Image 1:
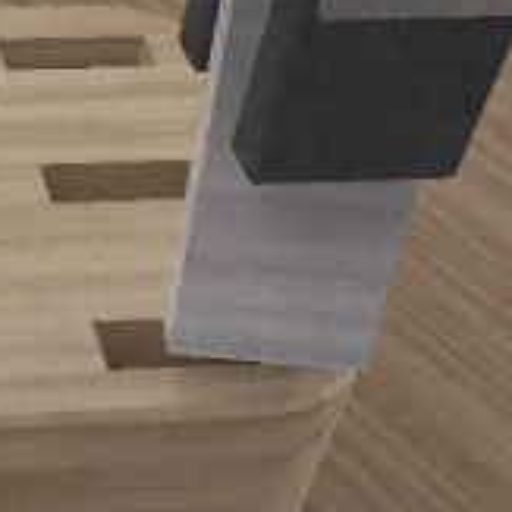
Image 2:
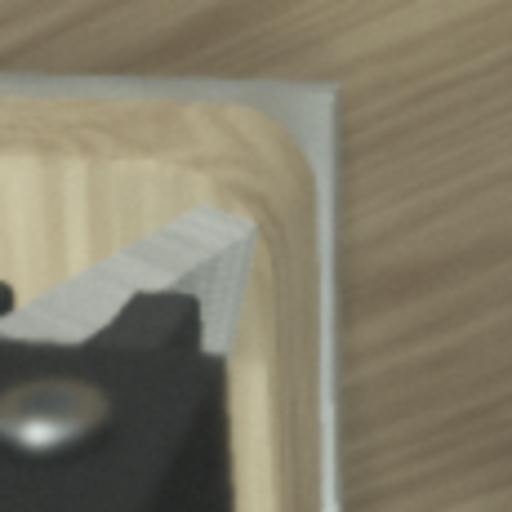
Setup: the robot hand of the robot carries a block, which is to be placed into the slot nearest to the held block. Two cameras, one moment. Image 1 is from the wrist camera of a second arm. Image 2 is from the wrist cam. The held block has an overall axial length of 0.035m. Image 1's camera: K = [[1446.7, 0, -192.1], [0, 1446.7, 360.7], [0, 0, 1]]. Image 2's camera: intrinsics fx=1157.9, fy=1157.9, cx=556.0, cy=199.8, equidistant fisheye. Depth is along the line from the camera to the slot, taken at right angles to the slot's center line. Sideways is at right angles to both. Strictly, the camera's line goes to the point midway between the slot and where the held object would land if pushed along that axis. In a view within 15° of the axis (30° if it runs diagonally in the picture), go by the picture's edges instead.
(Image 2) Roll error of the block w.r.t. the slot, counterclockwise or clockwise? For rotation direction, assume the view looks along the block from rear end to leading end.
clockwise
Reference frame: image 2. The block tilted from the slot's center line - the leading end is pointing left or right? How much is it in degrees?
right, 13 deg
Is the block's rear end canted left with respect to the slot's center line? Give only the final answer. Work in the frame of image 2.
yes
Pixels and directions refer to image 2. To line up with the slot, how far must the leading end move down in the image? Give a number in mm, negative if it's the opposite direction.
4.6
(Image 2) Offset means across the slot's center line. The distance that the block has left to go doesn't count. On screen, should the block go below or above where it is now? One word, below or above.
below
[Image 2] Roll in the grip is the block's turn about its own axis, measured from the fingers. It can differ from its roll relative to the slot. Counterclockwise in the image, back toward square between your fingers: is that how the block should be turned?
Yes
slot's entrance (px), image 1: [193, 341]
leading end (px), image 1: [261, 346]
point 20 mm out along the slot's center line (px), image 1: [244, 172]
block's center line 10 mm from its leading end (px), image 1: [283, 249]
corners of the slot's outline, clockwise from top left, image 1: [91, 321], [274, 313], [297, 362], [107, 370]
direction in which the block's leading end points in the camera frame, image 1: [-0.02, 0.85, 0.53]
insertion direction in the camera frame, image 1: [-0.03, 0.71, 0.70]
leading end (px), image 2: [214, 296]
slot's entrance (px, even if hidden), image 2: [187, 329]
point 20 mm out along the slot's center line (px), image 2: [132, 415]
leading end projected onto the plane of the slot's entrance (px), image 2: [220, 286]
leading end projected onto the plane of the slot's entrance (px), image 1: [254, 366]
